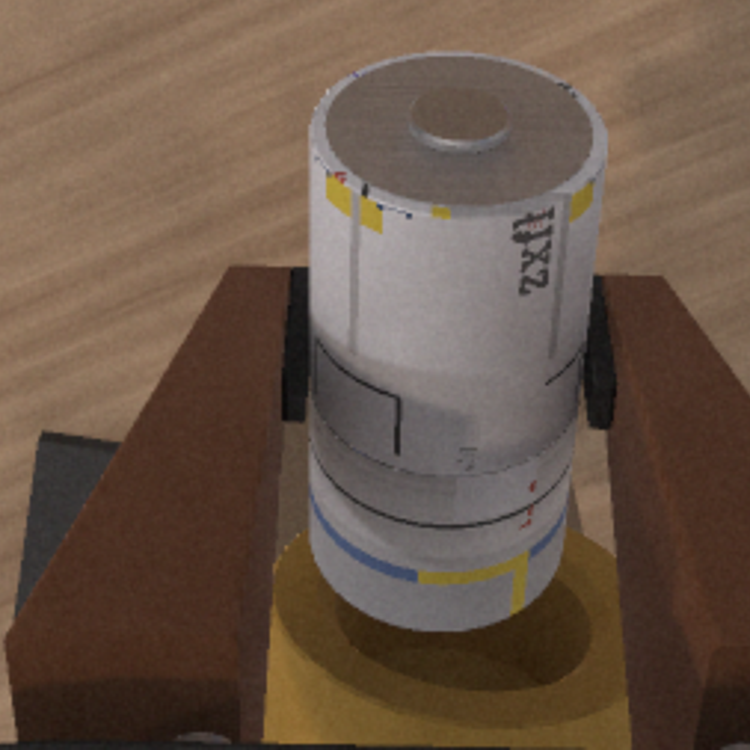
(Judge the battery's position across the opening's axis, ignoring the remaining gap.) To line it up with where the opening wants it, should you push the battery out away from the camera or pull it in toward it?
Push out

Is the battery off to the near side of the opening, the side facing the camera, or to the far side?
near

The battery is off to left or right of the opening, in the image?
Left

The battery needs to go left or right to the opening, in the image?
Right

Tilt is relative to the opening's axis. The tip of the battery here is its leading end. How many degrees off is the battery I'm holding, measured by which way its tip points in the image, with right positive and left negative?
2°

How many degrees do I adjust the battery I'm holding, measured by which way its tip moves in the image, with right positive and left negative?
-2°

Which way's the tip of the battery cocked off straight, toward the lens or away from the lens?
Away
